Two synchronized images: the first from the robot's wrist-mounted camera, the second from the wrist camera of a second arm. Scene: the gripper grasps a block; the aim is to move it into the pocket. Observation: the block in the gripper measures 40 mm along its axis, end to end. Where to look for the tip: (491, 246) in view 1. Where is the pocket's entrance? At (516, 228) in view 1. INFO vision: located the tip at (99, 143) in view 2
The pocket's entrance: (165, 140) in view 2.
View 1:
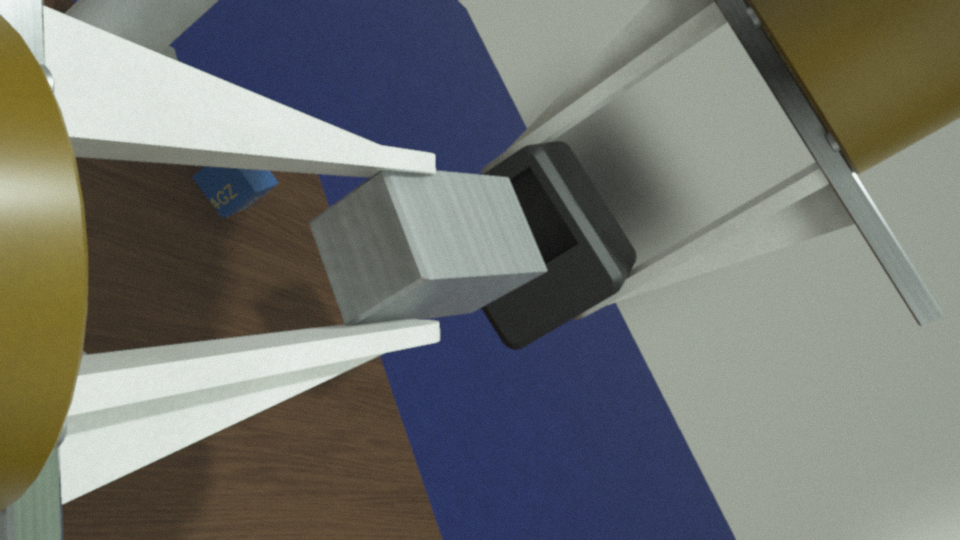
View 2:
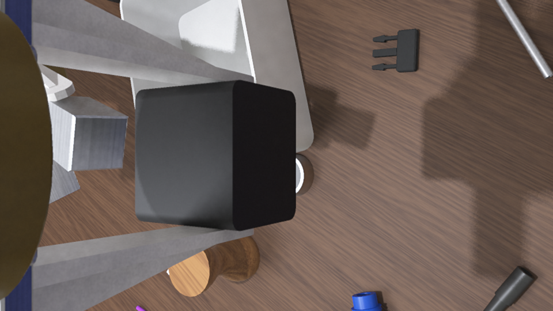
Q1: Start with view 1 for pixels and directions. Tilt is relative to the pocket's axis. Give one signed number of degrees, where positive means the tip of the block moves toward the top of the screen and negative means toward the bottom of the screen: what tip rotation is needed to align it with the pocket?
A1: 6.1

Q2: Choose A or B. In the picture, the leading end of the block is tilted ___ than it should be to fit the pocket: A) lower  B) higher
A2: A

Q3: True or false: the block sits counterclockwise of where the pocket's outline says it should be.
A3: False.

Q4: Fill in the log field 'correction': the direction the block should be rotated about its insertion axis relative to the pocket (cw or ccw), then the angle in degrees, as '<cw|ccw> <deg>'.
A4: ccw 3.9

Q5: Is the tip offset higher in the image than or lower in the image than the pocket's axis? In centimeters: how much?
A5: higher, 0.03 cm

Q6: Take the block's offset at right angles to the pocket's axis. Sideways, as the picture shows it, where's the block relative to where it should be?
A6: Too far right

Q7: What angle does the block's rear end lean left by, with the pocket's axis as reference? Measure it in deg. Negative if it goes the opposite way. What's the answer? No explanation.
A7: 20.6

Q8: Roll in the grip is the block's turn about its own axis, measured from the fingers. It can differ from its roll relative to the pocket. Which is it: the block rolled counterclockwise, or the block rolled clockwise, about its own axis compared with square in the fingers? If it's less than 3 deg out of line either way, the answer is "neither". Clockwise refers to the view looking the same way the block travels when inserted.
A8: counterclockwise
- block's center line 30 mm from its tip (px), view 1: (398, 248)
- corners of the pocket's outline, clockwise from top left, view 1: (456, 214), (529, 166), (578, 243), (504, 289)
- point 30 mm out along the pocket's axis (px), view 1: (486, 245)
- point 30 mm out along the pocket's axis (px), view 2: (108, 141)
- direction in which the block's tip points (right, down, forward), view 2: [0.67, 0.28, -0.69]
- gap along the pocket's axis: 3.28 cm
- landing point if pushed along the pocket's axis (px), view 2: (162, 142)
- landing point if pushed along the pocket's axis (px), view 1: (524, 227)

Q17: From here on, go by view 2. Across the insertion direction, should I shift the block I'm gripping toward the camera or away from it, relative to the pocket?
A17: I should shift it away from the camera.

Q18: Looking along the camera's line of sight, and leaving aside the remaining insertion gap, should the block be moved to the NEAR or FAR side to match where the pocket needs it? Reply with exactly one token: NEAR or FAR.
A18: FAR

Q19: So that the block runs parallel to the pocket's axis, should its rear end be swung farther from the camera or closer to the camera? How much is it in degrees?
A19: closer, 14.8 deg

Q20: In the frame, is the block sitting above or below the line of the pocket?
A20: Below
